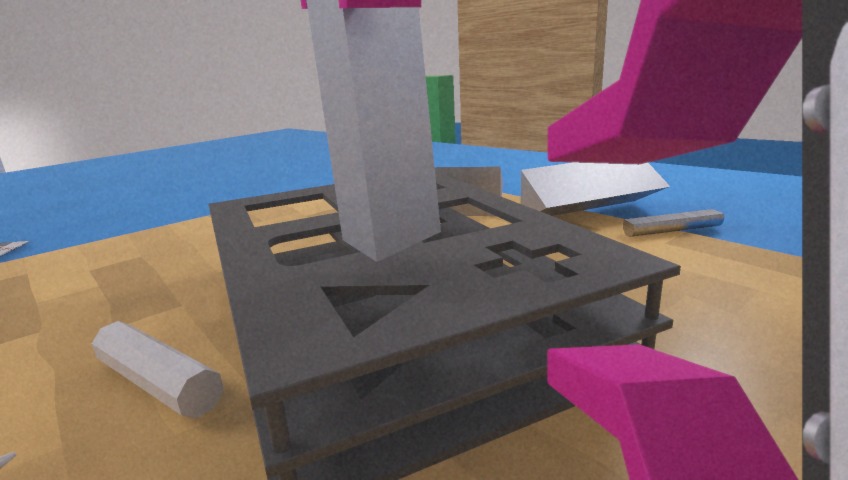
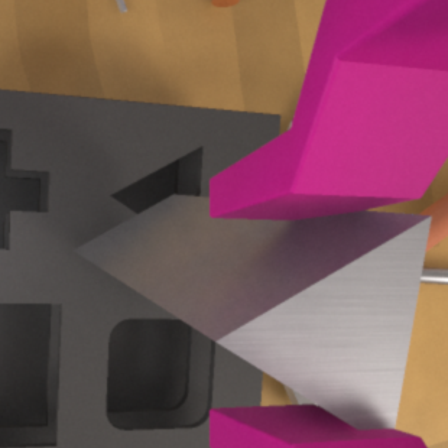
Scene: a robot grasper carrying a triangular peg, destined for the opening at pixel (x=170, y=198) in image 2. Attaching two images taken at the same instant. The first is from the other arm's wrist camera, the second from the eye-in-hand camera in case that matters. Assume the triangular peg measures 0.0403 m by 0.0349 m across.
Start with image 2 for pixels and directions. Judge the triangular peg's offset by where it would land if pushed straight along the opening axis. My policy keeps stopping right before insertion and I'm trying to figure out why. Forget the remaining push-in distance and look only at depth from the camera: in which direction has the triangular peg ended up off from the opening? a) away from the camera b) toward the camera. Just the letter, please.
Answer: b
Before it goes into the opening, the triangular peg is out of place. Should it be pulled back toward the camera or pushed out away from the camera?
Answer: Pushed out
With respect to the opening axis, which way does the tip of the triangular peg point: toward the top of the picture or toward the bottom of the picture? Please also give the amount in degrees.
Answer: up, 6°
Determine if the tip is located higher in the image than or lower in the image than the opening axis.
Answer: lower
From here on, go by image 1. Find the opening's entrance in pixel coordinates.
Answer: [368, 300]
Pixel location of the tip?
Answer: [387, 243]
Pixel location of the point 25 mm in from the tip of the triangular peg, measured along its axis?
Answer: [378, 178]
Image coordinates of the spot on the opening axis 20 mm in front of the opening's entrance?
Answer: [362, 246]
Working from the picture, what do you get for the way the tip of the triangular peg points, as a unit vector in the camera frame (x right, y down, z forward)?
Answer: [0.10, 0.96, 0.25]
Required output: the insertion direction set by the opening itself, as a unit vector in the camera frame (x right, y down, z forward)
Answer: [0.06, 0.94, 0.35]
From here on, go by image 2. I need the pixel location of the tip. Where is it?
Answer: [137, 251]
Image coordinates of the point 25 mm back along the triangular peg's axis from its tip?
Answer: [163, 262]
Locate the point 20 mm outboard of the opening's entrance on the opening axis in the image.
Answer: [193, 194]
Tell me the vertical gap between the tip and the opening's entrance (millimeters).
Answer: 11 mm
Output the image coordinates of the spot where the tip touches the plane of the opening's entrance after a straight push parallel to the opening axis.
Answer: [128, 251]
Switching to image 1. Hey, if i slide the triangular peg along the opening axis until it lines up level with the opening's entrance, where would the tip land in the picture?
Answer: [389, 270]
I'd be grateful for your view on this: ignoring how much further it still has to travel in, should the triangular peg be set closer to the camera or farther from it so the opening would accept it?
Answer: closer
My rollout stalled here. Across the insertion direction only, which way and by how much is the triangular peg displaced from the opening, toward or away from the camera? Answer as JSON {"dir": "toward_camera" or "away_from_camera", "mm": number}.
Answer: {"dir": "away_from_camera", "mm": 24}
